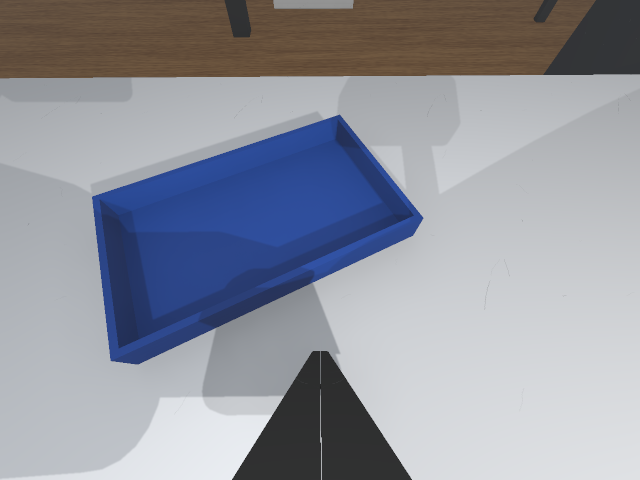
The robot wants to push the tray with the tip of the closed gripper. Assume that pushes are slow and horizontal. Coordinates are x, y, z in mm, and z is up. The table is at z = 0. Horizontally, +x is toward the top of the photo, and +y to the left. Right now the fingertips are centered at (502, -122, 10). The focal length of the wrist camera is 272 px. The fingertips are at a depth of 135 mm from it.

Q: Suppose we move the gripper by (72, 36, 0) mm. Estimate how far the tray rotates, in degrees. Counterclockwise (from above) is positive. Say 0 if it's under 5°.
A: 0
